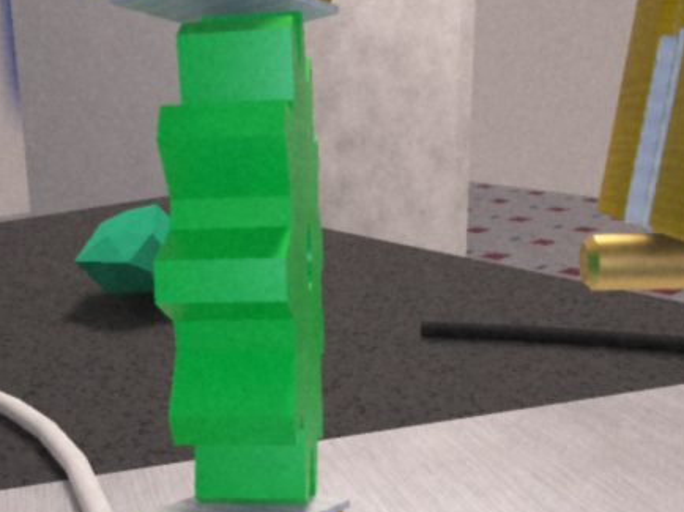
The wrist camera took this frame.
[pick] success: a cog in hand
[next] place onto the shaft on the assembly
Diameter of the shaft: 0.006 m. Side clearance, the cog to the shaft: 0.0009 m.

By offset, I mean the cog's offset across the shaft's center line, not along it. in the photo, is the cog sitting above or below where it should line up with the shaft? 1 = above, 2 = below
1

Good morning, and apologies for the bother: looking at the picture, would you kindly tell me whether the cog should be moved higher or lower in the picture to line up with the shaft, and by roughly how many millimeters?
Lower, by 1.3 mm
